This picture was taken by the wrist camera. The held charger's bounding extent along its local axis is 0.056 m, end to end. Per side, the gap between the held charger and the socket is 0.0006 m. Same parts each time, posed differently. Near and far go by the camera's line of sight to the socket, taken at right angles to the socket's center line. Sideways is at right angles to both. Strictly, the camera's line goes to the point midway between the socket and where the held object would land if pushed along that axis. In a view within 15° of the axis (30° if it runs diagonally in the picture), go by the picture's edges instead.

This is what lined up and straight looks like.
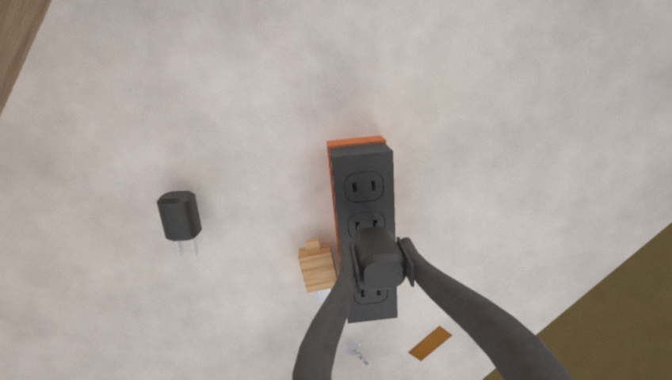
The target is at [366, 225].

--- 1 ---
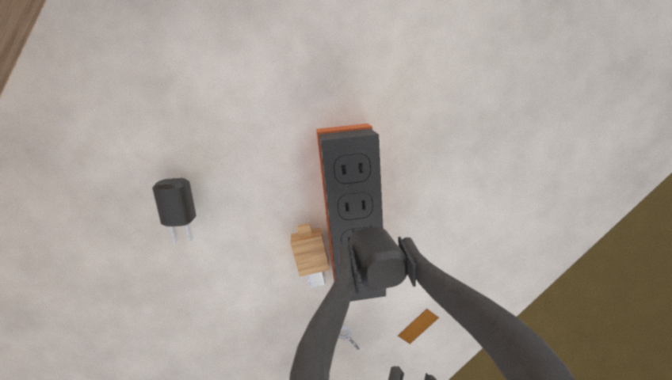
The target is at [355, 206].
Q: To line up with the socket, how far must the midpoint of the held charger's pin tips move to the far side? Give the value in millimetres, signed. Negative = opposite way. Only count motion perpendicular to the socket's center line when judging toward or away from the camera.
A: -9.7
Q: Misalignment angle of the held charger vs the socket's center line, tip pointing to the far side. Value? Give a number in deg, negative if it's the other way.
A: +0.2
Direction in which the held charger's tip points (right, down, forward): [-0.16, -0.30, 0.94]

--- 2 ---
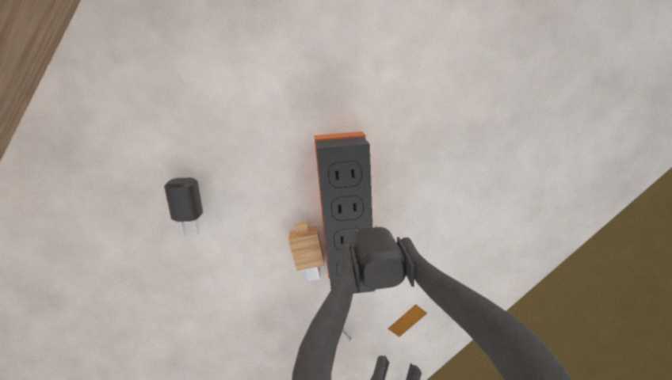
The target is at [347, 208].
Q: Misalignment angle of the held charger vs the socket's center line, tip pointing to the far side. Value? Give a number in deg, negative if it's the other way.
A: +2.8
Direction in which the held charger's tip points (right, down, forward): [-0.06, -0.30, 0.95]

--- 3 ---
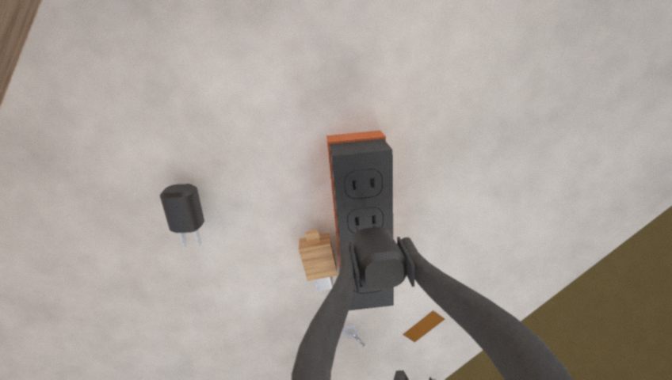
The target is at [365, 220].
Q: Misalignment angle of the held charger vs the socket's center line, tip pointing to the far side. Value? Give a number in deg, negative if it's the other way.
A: +5.5
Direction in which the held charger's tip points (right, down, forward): [-0.10, -0.31, 0.95]

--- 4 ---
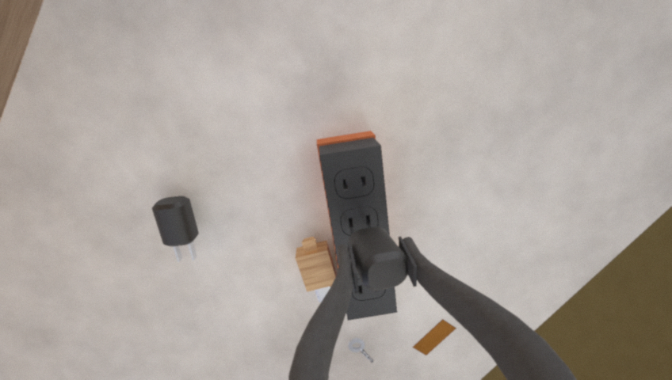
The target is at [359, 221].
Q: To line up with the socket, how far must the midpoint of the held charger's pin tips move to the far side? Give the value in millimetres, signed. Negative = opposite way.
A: -3.6
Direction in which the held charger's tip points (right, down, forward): [-0.19, -0.31, 0.93]

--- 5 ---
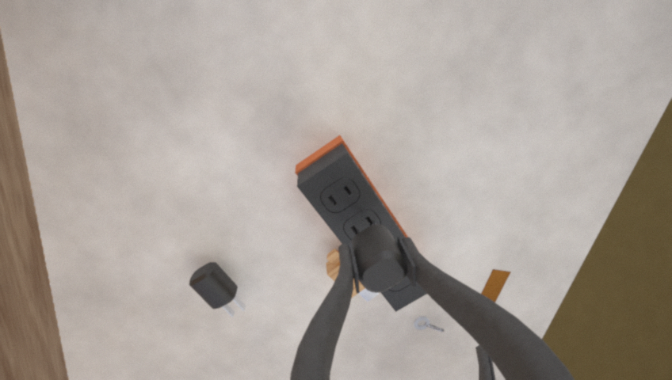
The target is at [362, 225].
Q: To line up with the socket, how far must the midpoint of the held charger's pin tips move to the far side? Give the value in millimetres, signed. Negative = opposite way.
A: +1.8
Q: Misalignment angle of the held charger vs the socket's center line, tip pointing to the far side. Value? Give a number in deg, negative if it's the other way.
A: +2.1
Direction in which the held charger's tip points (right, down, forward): [-0.06, -0.34, 0.94]

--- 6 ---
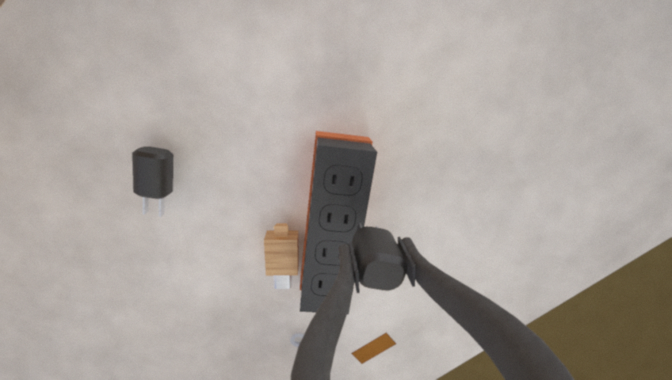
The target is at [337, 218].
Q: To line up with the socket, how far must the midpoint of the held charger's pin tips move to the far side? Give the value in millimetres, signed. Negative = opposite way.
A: -7.2
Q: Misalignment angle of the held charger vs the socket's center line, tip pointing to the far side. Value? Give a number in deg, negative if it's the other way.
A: 0.0
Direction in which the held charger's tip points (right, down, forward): [-0.06, -0.34, 0.94]

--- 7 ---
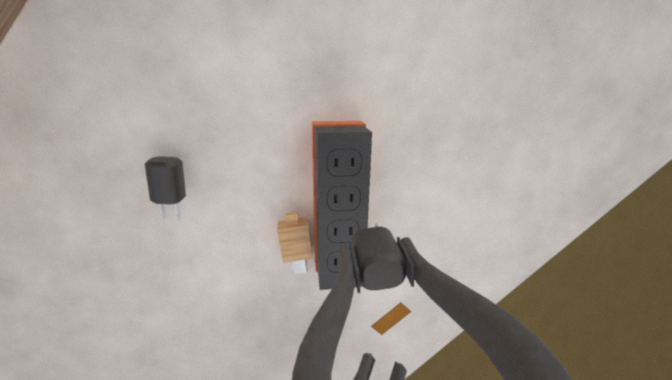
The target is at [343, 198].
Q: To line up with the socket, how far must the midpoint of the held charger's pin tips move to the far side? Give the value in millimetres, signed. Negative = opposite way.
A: -12.9
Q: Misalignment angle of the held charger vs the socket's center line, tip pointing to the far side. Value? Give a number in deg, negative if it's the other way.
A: +1.8
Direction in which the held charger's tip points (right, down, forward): [-0.06, -0.34, 0.94]
